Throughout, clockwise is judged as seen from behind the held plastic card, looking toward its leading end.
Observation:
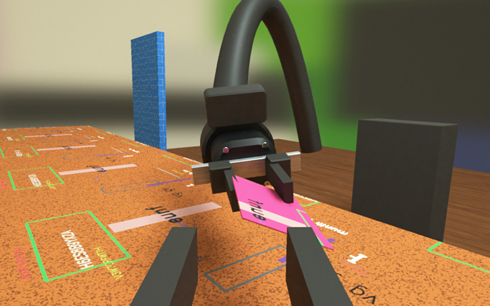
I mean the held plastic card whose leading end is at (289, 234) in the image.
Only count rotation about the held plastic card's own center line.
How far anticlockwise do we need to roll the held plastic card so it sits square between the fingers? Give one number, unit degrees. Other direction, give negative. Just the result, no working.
-28
